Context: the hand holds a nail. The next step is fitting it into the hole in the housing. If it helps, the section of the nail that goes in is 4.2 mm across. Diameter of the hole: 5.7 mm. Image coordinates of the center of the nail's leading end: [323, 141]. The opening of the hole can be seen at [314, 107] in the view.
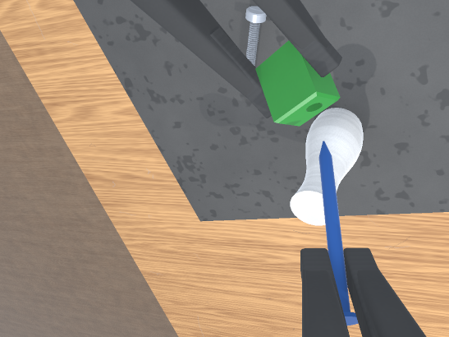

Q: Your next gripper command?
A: Swing the nail's back end 12.0° right and 18.4° away from the camera, pivoting on its tip. Move the nail 1.2 mm right and 2.8 mm toward the camera. Then guide it straight in.

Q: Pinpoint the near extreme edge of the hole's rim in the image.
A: [313, 104]

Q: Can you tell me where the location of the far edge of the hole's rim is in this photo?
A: [315, 110]

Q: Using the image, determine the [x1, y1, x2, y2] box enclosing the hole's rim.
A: [306, 102, 322, 111]

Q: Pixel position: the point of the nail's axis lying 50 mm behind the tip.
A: [340, 298]

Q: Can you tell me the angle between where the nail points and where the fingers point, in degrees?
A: 37.4°

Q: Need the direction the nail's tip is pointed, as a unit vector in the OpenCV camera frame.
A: [0.00, -0.80, 0.61]

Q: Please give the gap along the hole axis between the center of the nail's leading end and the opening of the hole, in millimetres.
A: 11.2 mm

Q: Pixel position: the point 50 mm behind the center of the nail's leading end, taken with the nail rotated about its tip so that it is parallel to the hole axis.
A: [384, 298]

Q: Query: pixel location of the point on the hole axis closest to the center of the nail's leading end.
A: [326, 137]

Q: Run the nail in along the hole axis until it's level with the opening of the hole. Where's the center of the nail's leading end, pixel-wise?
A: [312, 111]
